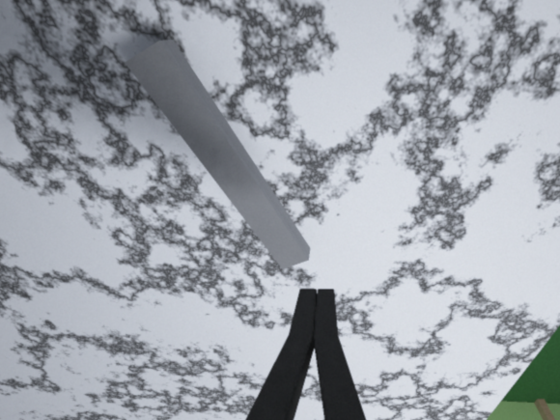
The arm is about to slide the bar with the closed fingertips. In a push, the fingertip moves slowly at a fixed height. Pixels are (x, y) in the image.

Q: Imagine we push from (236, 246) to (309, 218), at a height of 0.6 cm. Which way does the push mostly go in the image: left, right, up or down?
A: right

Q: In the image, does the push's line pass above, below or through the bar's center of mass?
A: Below it

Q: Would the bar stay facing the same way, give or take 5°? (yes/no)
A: no
